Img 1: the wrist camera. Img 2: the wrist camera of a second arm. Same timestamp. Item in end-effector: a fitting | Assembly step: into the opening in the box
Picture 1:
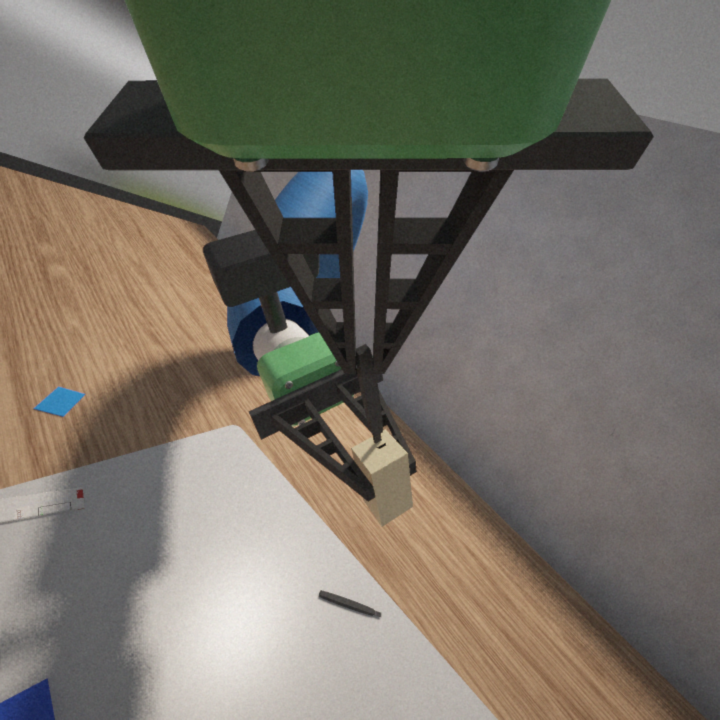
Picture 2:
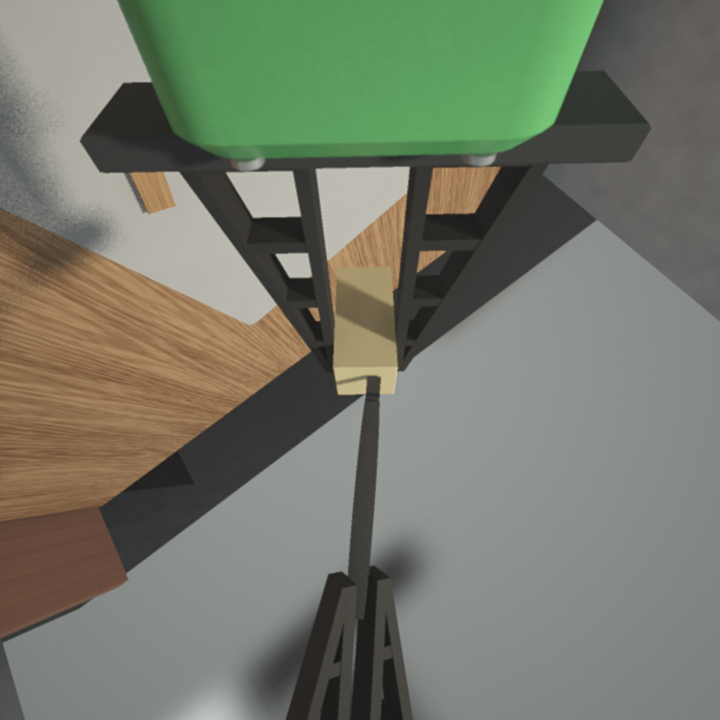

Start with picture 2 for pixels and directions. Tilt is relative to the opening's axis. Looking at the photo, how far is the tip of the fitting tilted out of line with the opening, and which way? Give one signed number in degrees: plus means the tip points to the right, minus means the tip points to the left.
6.0°
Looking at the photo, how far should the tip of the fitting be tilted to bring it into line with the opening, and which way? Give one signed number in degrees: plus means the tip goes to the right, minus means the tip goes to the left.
-6.0°
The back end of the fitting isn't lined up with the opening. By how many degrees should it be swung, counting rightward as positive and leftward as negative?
+6.0°
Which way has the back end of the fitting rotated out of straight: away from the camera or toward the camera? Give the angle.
Away from the camera, 11.9°
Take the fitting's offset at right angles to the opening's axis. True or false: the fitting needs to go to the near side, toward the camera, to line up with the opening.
False
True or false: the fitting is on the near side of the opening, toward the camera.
True
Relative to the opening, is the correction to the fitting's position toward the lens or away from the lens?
Away from the lens
